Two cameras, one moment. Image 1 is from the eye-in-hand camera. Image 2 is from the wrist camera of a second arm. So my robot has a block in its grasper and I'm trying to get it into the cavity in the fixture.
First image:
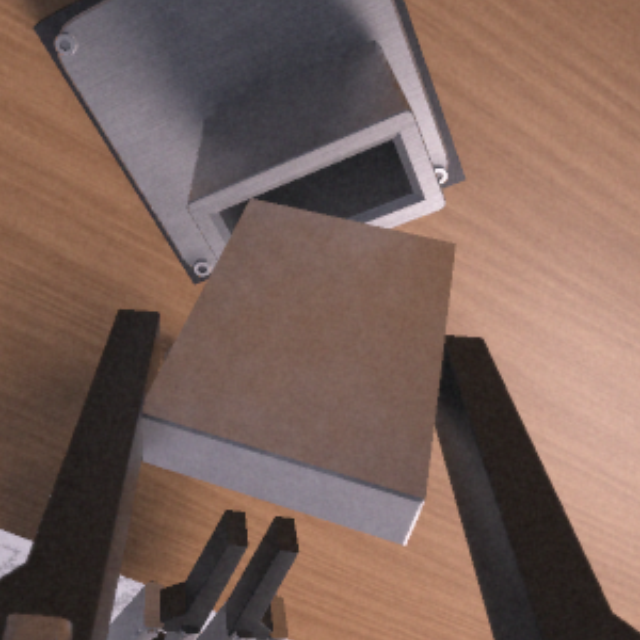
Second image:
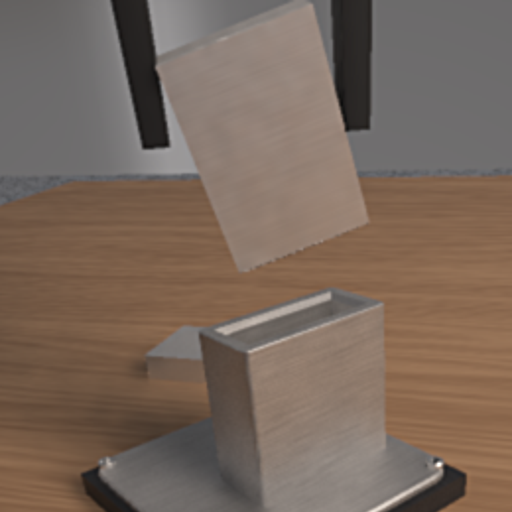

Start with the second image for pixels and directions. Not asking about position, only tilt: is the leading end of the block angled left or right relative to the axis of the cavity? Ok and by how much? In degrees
Right, 13.9°

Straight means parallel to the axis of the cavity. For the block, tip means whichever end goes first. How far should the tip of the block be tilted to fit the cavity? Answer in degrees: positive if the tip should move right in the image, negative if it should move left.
-13.9°

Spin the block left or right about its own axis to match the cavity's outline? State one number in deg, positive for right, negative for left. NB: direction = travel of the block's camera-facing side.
30.1

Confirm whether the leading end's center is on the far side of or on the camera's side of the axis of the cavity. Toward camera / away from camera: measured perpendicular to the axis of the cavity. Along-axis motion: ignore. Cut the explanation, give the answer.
Far side

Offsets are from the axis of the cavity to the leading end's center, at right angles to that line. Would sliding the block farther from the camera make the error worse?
Yes

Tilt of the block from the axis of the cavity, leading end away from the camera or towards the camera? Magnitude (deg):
Away, 9.6°

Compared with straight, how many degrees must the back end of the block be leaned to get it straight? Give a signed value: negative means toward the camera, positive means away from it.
+9.6°
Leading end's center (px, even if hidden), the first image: (345, 242)
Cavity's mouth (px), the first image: (314, 206)
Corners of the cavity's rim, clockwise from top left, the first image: (217, 215), (393, 142), (415, 196), (244, 262)
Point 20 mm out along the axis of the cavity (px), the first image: (319, 248)
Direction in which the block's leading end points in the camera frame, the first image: [0.32, -0.61, 0.72]
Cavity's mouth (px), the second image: (293, 316)
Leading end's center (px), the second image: (300, 241)
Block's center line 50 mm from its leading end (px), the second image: (245, 75)
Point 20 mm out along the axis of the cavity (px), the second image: (288, 255)
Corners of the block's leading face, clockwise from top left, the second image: (237, 258), (358, 211), (367, 224), (241, 273)
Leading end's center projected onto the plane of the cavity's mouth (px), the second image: (305, 310)
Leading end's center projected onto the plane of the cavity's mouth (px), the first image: (336, 194)
